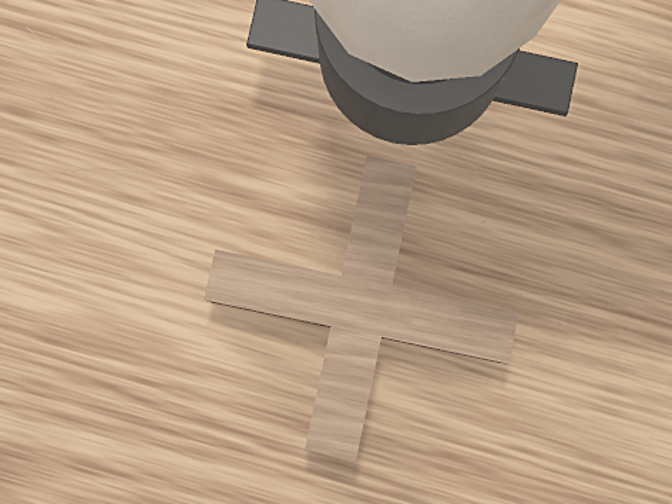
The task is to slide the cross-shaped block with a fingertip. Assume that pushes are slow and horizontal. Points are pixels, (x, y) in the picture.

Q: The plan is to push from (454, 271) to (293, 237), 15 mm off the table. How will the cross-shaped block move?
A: It slides, and turns counterclockwise by about 40° (seen from above).
